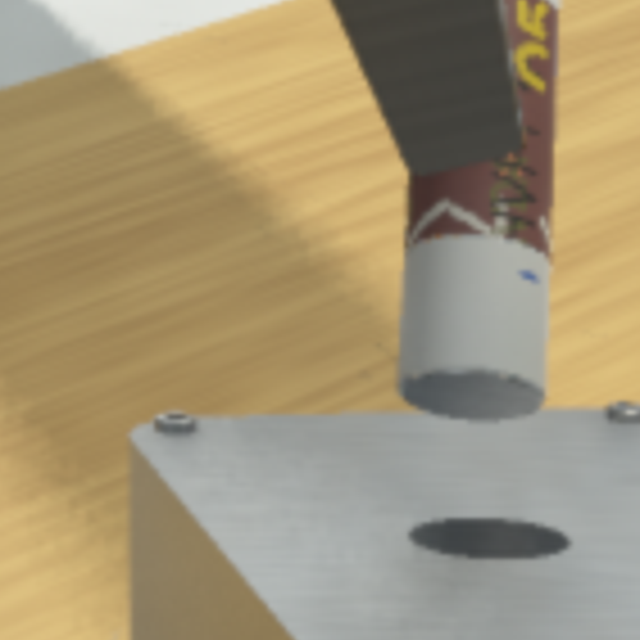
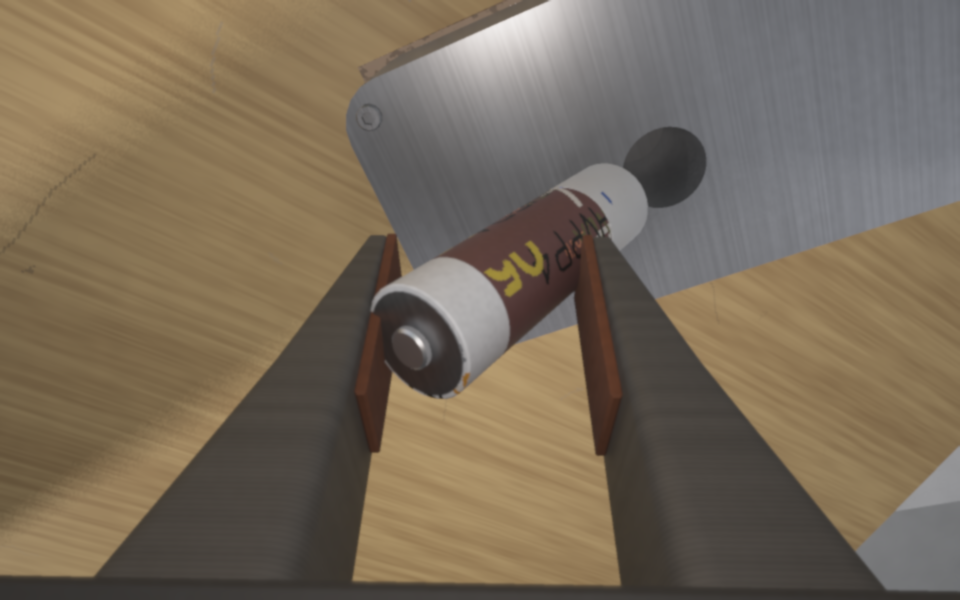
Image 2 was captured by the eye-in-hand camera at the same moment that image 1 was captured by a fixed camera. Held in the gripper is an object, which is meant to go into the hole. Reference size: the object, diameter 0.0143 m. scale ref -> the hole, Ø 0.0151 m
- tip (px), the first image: [470, 397]
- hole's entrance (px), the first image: [489, 538]
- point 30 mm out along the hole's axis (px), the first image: [492, 228]
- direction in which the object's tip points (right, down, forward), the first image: [-0.14, 0.88, -0.46]
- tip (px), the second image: [607, 204]
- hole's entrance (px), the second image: [664, 168]
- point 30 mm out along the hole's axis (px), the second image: [720, 231]
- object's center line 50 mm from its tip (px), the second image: [415, 345]
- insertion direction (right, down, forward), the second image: [0.02, -0.48, 0.88]
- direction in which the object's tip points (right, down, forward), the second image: [0.57, -0.42, 0.70]
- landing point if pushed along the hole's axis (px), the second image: [597, 184]
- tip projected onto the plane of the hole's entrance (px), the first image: [469, 505]
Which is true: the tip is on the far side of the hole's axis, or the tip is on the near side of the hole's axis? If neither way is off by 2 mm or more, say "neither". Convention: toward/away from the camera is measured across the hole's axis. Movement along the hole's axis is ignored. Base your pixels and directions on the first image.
far side
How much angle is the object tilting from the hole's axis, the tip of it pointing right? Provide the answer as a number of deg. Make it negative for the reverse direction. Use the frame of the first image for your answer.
-2
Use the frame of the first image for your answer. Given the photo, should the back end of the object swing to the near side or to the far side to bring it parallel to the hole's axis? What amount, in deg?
near side, 34 deg
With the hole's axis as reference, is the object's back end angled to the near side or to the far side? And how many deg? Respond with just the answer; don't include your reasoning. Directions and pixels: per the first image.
far side, 34 deg
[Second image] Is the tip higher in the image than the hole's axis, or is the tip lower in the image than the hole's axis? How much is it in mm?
lower, 3.1 mm
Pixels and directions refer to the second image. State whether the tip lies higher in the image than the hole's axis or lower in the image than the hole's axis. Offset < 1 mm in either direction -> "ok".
lower
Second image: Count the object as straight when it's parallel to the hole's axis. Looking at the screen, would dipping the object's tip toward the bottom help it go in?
Yes
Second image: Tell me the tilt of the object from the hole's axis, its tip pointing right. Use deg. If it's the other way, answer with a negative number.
+34
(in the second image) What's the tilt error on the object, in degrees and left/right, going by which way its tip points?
34° right
